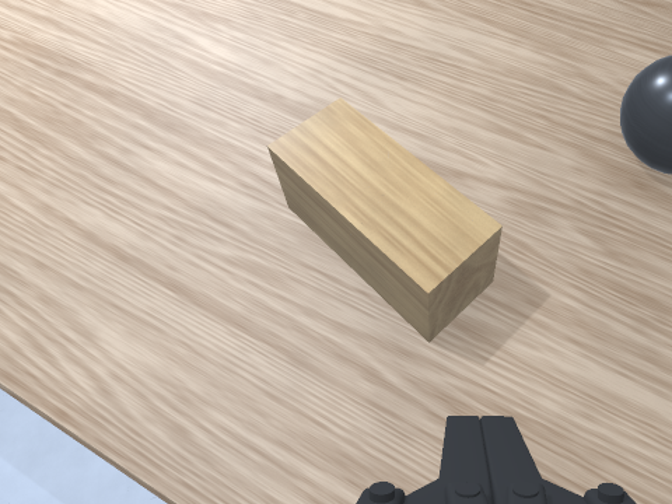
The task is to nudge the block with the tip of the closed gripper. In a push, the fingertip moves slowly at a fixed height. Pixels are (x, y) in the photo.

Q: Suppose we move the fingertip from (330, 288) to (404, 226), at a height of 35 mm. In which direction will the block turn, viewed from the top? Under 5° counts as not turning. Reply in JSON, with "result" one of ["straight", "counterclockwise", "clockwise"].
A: {"result": "counterclockwise"}
